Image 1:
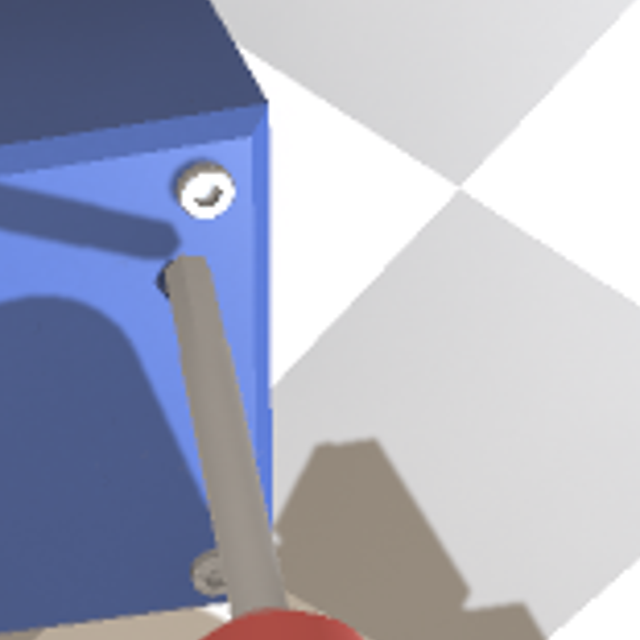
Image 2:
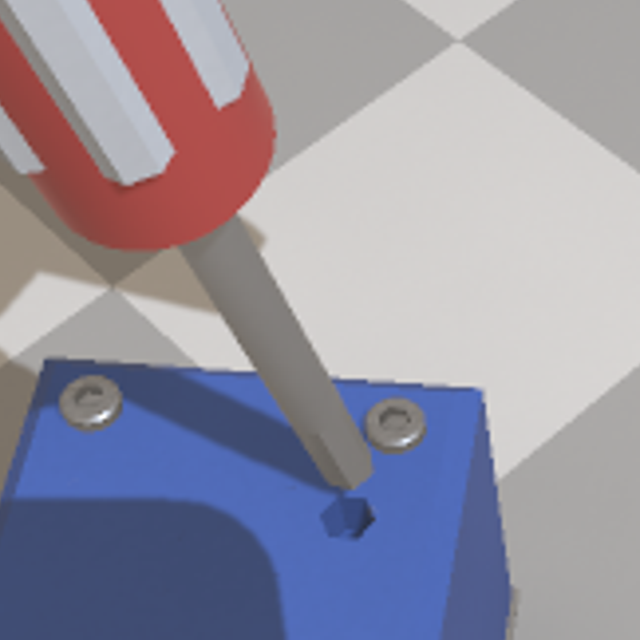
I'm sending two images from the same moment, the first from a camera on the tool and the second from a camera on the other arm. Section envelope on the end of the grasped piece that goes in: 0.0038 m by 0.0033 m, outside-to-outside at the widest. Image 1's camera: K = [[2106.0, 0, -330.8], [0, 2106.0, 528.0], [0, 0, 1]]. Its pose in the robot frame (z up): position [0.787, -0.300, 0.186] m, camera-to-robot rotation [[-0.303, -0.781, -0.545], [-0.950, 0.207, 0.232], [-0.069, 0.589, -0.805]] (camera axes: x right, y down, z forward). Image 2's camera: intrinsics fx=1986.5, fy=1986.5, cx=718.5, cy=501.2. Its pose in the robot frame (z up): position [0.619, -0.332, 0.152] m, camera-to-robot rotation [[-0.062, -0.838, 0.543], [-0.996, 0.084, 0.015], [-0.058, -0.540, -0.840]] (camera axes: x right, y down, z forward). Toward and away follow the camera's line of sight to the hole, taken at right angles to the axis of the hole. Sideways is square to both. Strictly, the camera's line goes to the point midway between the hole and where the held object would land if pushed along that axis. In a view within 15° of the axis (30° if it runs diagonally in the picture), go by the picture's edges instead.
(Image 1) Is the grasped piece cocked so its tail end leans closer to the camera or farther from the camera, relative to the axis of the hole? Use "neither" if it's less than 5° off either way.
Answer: farther

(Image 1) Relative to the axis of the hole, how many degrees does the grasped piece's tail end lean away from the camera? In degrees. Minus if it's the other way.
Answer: 8.4

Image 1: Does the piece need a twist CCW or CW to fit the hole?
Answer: It needs a 12.6° twist CCW.

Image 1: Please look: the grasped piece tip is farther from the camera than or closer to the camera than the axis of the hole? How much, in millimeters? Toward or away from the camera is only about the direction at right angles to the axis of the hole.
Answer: closer, 2.2 mm

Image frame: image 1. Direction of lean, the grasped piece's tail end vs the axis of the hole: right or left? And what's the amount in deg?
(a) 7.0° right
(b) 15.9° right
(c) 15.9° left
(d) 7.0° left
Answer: d

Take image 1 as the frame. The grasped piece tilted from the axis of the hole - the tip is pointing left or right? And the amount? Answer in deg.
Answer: right, 7.0°

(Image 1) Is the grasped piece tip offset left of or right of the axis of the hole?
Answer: right

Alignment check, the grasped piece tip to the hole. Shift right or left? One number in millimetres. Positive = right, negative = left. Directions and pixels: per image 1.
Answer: -0.9
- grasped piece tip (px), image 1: x=187, y=269
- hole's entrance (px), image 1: x=178, y=278
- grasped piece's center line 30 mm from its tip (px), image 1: x=245, y=544
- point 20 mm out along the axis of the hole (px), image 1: x=234, y=410
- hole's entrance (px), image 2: x=347, y=517
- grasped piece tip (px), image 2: x=349, y=467
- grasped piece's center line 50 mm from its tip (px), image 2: x=100, y=50
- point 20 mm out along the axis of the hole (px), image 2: x=303, y=350
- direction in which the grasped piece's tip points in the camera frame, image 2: [0.07, 0.38, 0.92]
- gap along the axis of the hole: 2.9 mm
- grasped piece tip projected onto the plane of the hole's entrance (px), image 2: x=355, y=490
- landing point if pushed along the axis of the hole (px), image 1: x=179, y=252
